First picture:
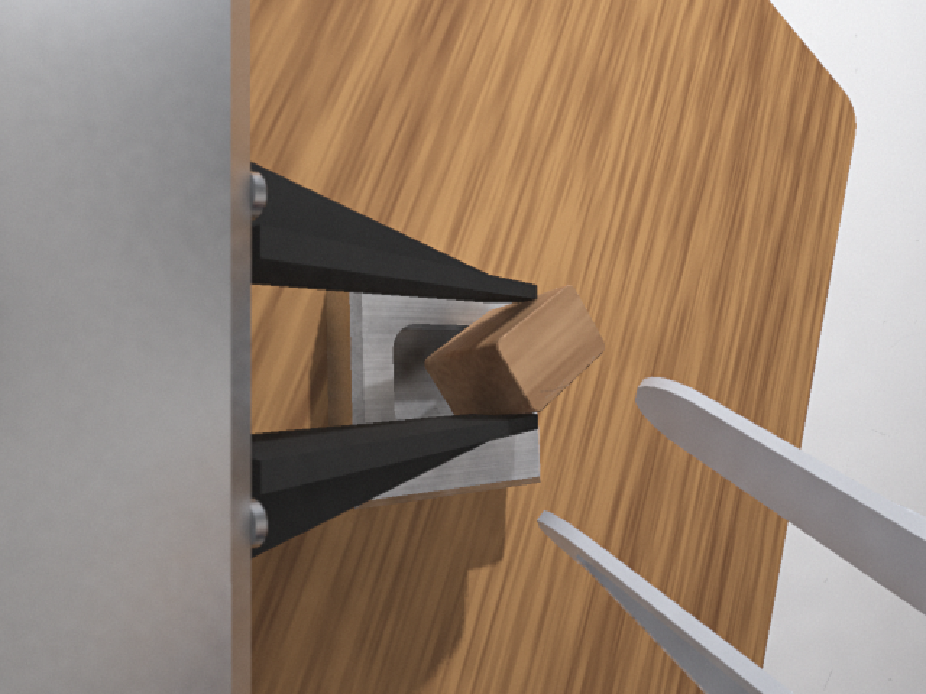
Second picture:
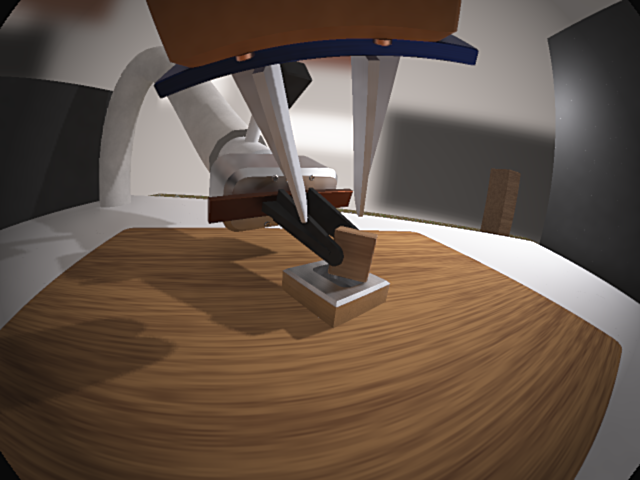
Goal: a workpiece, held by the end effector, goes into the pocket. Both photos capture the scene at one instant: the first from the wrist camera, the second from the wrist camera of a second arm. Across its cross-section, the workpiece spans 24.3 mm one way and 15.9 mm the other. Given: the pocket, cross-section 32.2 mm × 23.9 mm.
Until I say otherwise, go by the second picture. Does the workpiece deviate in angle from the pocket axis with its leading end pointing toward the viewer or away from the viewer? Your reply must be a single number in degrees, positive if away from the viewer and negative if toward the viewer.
-3
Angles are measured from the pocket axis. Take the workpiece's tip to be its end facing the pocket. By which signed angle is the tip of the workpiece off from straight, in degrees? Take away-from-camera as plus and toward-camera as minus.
-3°
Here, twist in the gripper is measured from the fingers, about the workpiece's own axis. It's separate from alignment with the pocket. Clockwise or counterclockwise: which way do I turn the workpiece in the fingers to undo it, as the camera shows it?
clockwise
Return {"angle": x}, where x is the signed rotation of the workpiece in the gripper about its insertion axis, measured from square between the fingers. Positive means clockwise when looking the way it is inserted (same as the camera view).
{"angle": -32}
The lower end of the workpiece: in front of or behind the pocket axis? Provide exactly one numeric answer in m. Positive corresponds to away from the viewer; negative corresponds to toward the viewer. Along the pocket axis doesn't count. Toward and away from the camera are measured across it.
-0.0005
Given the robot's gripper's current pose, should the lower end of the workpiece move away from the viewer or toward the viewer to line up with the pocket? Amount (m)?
0.0005 m away
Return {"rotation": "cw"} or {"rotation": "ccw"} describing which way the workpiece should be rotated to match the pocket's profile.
{"rotation": "cw"}
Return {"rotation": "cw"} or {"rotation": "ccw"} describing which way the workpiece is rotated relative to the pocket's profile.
{"rotation": "ccw"}
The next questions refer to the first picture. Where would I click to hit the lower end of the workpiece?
(476, 363)
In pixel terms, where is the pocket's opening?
(457, 377)
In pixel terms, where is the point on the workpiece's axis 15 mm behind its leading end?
(516, 354)
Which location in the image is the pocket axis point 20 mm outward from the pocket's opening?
(511, 375)
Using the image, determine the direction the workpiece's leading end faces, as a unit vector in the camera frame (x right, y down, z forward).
[-0.54, 0.14, 0.83]
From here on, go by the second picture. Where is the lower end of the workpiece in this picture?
(348, 274)
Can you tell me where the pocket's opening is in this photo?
(339, 274)
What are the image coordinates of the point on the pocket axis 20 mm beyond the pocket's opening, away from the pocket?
(344, 243)
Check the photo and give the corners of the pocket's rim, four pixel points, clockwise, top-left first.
(309, 268), (335, 262), (371, 279), (345, 289)
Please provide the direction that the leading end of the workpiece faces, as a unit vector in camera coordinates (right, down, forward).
[-0.16, 0.96, 0.24]
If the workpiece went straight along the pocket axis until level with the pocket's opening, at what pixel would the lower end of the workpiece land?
(348, 275)
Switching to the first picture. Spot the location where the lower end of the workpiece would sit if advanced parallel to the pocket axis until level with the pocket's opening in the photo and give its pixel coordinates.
(473, 363)
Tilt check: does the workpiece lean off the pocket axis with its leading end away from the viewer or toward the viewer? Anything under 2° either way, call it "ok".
ok
